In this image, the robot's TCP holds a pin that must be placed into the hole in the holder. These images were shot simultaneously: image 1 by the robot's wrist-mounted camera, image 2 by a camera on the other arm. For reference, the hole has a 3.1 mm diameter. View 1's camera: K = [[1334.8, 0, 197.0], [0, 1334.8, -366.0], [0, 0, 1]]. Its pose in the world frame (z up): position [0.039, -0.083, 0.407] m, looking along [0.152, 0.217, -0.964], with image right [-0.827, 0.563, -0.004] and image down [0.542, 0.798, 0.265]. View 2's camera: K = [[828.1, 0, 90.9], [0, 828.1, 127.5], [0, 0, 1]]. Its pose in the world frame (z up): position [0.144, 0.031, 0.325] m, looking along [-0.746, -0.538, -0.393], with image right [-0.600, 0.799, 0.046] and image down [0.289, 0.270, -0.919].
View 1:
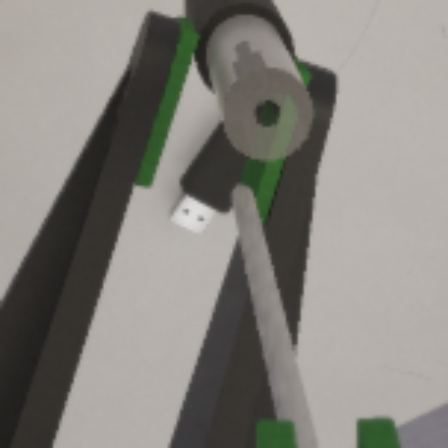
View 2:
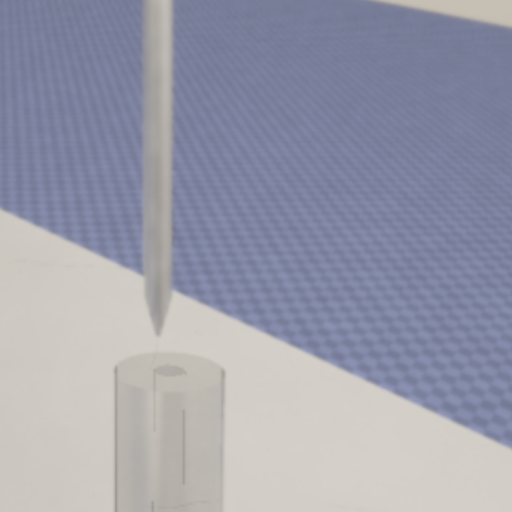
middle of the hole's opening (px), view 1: (267, 113)
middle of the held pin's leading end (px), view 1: (239, 185)
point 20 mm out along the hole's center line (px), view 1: (289, 172)
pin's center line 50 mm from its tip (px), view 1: (295, 421)
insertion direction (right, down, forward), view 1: [-0.06, 0.06, 1.00]
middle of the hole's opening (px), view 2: (169, 370)
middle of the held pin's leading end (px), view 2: (158, 335)
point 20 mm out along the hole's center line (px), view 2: (170, 167)
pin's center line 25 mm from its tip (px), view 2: (157, 53)
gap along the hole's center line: 5.8 mm
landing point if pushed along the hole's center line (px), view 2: (157, 399)
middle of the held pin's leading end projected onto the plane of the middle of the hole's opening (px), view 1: (235, 167)
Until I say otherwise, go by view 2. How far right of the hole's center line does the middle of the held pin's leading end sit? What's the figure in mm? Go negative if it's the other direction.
-1.1
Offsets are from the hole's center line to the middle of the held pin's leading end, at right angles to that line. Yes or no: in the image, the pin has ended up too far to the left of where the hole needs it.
Yes
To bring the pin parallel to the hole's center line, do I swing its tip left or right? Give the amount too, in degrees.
left, 0.4 deg
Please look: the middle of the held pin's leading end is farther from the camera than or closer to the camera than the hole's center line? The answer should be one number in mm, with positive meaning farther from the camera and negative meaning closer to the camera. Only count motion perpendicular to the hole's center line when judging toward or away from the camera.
-7.1
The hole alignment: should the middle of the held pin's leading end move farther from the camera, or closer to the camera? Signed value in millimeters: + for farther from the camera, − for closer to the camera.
7.1
